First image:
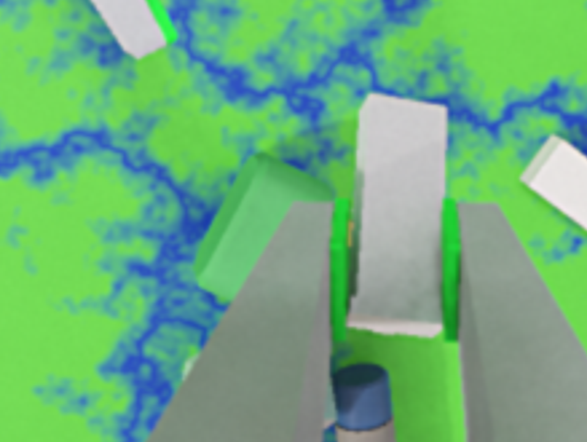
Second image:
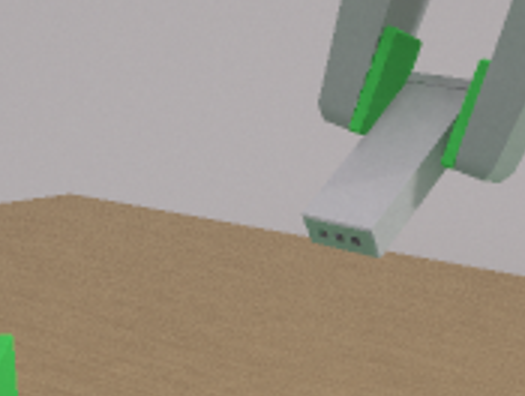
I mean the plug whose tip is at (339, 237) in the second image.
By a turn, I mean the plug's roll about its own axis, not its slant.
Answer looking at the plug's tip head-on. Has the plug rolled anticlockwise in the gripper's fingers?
yes
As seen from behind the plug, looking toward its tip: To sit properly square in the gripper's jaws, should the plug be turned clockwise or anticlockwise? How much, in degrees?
anticlockwise, 17°
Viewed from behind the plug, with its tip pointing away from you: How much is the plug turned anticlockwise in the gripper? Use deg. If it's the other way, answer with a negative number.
-17
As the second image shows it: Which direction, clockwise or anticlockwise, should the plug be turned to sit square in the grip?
clockwise
